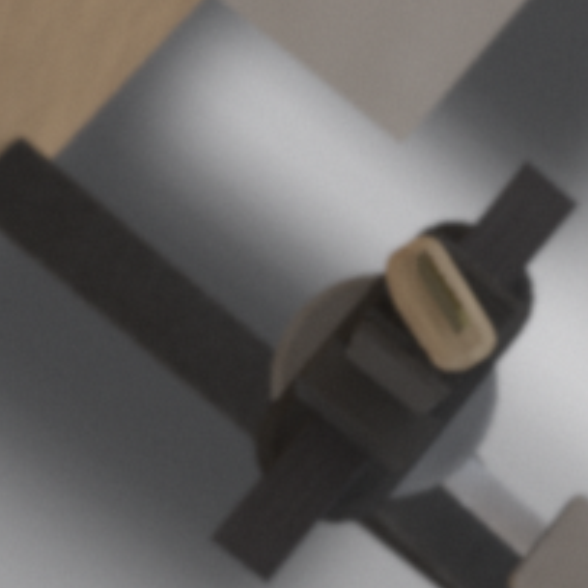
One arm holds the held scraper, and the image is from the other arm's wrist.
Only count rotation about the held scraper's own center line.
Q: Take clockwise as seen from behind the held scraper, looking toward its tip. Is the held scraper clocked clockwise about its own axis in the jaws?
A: No
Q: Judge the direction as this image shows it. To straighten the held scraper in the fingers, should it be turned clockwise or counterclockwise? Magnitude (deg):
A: Counterclockwise, 19°
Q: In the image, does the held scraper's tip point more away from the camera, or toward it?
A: Toward
